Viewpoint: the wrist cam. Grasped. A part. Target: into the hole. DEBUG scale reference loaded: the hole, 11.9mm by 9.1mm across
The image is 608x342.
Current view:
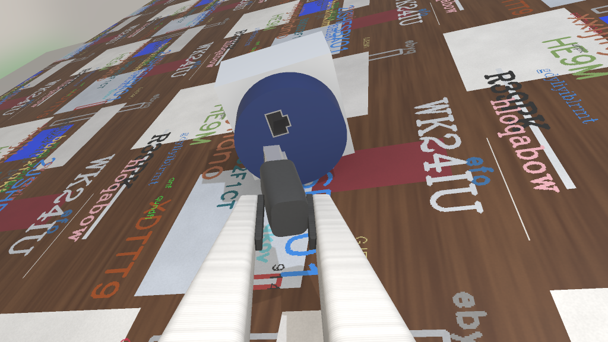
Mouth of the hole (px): (276, 123)
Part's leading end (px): (271, 157)
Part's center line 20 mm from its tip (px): (279, 183)
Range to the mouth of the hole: 18.7 cm
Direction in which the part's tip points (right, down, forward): [-0.22, -0.52, 0.83]
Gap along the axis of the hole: 28 mm
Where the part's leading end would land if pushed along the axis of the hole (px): (270, 125)
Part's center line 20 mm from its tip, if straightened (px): (272, 186)
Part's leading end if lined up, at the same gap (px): (278, 156)
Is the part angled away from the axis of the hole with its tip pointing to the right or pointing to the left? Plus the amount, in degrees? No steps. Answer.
8° left
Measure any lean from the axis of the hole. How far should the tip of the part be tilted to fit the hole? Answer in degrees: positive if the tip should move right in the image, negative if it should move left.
+8°
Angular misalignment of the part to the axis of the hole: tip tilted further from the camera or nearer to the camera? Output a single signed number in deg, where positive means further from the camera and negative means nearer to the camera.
3
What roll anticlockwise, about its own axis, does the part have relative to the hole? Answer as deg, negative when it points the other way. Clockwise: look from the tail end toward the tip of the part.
-17
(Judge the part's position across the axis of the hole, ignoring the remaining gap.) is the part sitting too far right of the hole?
no
